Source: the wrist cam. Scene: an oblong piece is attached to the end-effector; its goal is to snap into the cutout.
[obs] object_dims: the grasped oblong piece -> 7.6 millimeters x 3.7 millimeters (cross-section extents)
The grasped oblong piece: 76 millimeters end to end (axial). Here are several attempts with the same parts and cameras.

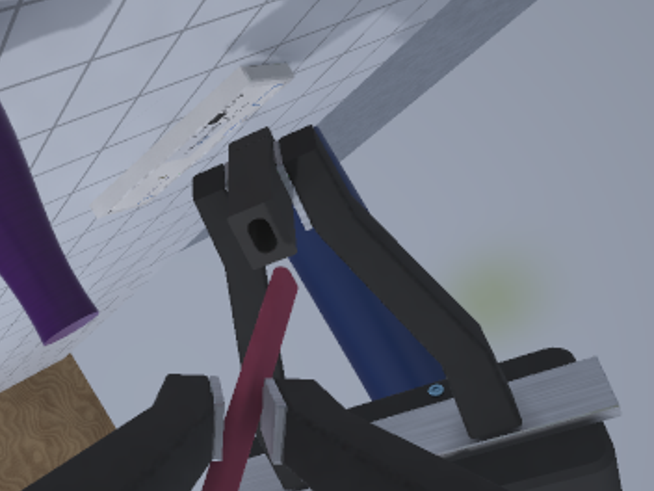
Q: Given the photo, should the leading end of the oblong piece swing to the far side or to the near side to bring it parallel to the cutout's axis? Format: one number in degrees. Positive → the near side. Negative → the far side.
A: -9

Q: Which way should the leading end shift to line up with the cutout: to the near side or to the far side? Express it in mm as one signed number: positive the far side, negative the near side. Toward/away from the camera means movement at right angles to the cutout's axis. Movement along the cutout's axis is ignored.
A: -5

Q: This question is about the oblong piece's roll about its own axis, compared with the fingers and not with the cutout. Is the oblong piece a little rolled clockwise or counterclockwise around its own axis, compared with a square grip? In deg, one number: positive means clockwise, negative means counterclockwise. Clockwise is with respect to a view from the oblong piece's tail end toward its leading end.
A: -32

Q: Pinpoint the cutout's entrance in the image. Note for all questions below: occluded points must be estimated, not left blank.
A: (262, 236)

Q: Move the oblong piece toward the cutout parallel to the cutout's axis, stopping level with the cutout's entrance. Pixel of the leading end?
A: (283, 254)

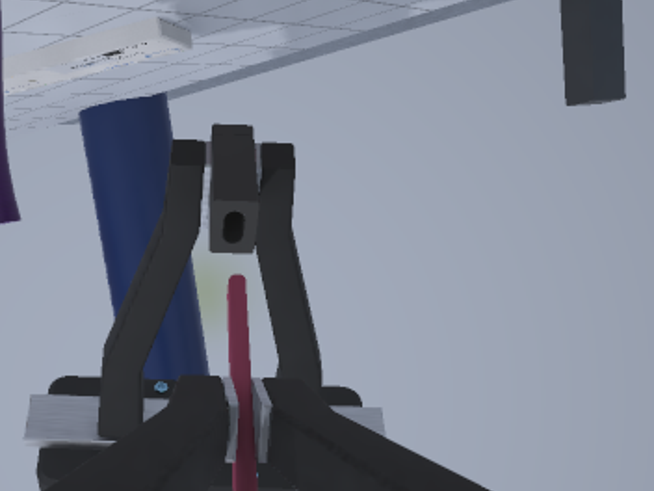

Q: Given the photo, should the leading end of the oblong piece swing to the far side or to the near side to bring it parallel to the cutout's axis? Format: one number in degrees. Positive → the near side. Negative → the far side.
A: 0

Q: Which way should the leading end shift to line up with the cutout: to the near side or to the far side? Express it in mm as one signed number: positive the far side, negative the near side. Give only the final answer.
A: 0

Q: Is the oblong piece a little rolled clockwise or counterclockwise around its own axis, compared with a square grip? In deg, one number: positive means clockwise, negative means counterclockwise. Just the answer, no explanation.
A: 0

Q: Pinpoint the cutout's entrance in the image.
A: (233, 227)

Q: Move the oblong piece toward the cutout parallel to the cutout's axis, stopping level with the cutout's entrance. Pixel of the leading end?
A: (233, 227)

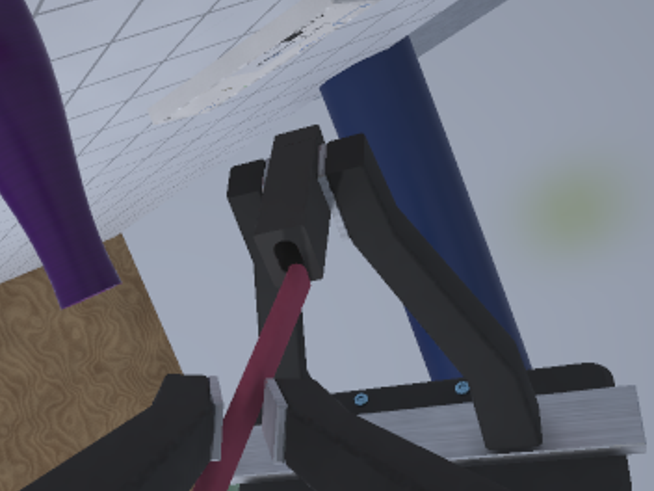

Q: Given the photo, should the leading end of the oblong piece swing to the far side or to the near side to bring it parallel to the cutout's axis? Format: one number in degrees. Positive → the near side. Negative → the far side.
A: -6

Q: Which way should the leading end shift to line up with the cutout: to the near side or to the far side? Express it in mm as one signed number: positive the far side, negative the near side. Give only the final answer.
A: -4

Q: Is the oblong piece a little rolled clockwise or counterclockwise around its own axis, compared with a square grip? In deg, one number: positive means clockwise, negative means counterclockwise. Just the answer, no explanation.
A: -22

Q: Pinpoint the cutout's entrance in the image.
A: (288, 257)

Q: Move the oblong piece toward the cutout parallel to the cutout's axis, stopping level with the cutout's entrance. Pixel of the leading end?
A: (300, 274)

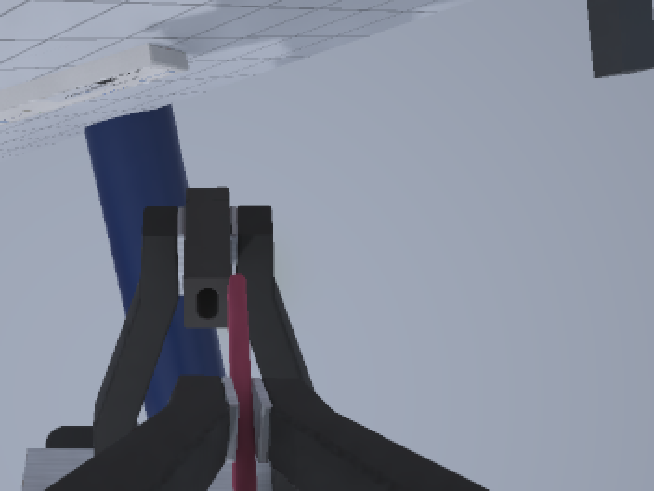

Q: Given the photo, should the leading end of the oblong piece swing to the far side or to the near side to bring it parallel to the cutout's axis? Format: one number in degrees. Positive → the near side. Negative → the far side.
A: 1

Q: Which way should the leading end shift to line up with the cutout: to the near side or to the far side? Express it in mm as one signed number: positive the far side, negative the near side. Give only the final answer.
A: 6

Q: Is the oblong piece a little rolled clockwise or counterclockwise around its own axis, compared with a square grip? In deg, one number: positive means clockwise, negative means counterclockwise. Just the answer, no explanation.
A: 0

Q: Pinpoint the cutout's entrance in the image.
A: (207, 304)

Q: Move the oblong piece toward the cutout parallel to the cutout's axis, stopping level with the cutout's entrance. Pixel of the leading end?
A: (236, 281)

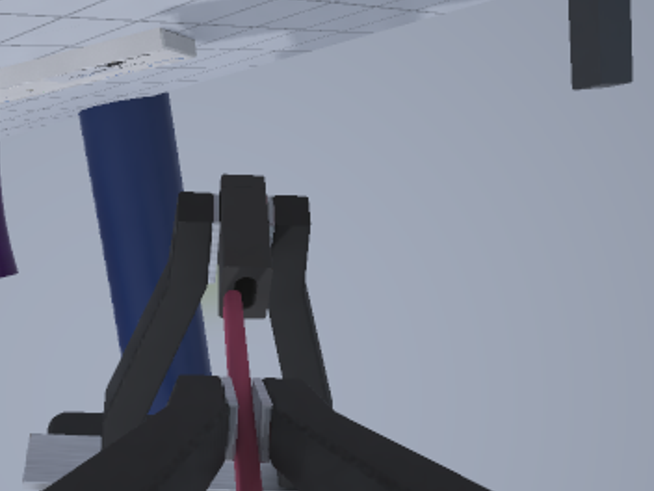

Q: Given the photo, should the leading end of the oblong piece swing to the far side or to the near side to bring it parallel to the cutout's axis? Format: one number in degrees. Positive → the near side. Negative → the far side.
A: 9

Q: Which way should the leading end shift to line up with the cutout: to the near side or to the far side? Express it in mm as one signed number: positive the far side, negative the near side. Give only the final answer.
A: -2

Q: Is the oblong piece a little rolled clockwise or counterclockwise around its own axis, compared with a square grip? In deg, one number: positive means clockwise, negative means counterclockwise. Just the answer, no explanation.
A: 0

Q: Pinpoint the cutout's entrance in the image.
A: (245, 293)

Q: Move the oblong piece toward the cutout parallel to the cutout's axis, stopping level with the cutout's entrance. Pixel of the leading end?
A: (231, 300)

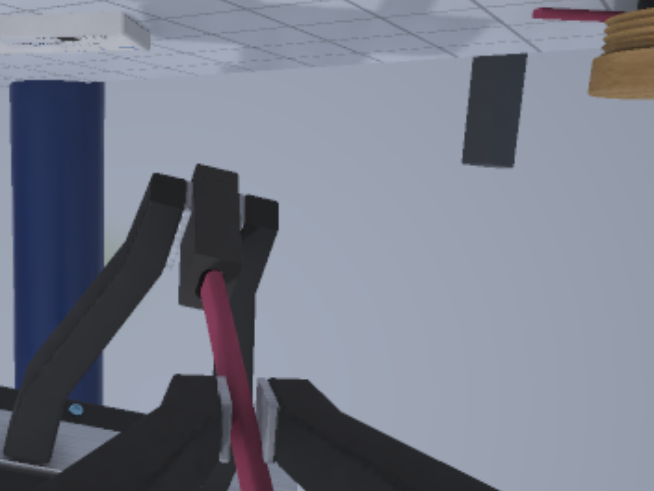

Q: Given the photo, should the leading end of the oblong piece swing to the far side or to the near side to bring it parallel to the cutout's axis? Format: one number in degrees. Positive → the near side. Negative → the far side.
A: -2

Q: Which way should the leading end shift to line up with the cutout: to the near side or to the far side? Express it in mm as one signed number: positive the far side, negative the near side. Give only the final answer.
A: 1

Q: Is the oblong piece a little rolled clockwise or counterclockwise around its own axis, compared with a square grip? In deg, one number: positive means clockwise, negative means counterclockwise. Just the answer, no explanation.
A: 13

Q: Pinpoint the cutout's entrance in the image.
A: (209, 284)

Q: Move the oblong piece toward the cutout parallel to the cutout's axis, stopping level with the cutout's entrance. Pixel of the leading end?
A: (211, 279)

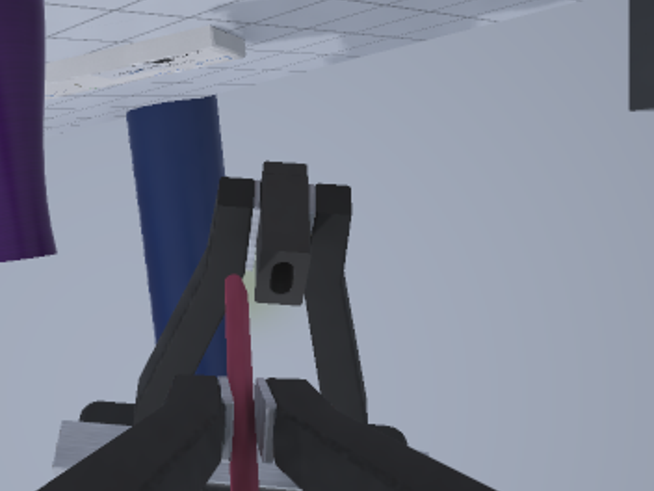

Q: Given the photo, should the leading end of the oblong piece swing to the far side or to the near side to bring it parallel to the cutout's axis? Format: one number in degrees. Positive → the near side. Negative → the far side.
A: 0

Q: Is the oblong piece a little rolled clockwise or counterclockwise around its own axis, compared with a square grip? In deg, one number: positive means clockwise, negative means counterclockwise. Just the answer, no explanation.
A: -23

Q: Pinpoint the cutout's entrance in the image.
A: (282, 278)

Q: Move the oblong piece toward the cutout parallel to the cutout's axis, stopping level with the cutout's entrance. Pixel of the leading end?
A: (237, 276)

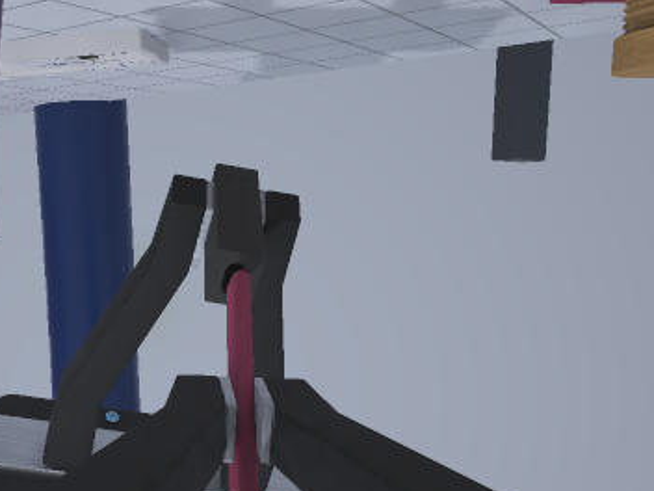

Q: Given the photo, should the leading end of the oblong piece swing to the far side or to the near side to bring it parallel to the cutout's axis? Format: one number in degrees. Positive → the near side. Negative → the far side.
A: -2

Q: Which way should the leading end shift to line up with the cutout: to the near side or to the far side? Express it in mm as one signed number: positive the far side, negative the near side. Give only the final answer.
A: 2

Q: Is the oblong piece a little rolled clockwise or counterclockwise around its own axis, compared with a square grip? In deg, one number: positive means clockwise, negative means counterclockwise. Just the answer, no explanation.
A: 13

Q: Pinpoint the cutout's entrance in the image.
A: (234, 279)

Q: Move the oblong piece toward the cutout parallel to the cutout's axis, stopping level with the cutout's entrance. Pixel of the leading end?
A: (237, 271)
